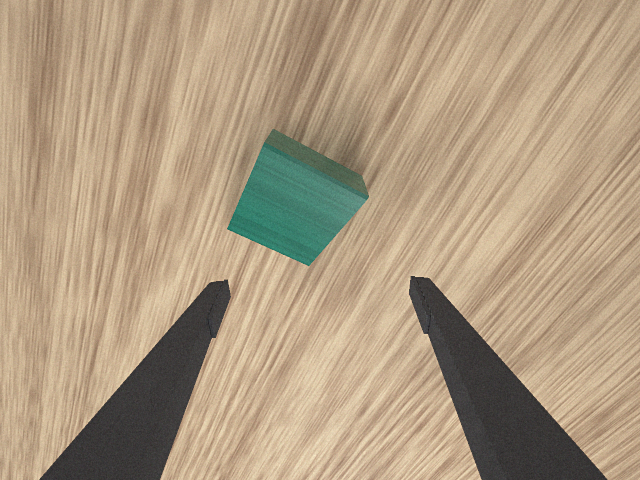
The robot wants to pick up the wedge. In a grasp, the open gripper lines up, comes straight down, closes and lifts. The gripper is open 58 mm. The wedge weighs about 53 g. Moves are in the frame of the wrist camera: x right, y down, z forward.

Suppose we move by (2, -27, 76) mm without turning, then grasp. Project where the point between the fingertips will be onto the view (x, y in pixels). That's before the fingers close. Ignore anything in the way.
(323, 217)

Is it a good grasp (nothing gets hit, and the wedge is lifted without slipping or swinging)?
No

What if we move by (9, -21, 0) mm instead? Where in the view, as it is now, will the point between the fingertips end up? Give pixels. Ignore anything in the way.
(348, 219)

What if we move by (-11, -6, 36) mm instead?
(293, 262)

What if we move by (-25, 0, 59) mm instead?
(267, 270)

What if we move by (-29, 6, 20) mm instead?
(243, 295)

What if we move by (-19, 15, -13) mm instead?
(251, 345)

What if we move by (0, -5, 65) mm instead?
(319, 260)

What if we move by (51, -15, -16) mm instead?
(504, 241)

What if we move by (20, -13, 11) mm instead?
(376, 246)
